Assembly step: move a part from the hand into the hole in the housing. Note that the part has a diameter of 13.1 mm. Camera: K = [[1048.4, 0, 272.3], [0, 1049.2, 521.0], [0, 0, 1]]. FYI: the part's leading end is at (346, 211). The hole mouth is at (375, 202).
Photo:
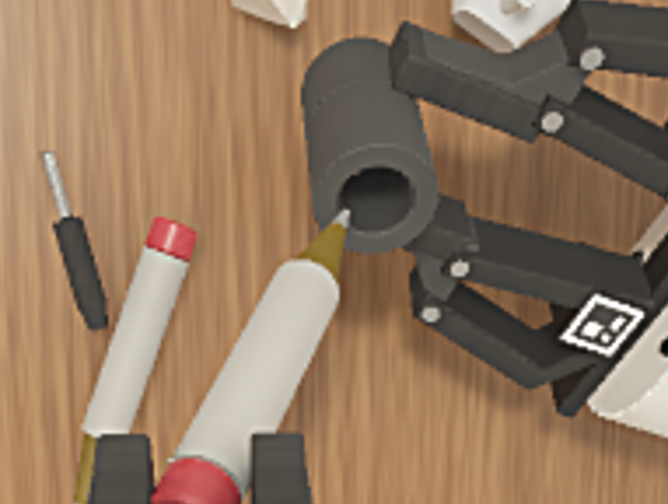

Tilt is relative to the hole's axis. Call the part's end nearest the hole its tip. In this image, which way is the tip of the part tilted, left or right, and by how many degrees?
Right, 20 degrees
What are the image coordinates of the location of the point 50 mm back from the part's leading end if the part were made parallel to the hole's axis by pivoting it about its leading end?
(370, 377)
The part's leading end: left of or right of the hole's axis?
Left
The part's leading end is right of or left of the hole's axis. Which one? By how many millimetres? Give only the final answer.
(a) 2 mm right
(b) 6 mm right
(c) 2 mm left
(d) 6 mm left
d
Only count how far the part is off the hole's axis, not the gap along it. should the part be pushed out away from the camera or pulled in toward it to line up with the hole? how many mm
pushed out away from the camera, 2 mm
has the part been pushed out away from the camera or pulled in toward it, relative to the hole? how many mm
pulled in toward the camera, 2 mm
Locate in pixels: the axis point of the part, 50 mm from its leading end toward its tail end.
(268, 361)
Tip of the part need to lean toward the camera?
Yes
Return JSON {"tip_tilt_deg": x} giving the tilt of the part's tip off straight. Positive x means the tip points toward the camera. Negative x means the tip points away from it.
{"tip_tilt_deg": -6}
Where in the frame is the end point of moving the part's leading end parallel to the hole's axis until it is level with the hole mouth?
(344, 198)
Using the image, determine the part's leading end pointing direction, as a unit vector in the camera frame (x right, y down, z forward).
[0.32, -0.71, 0.62]
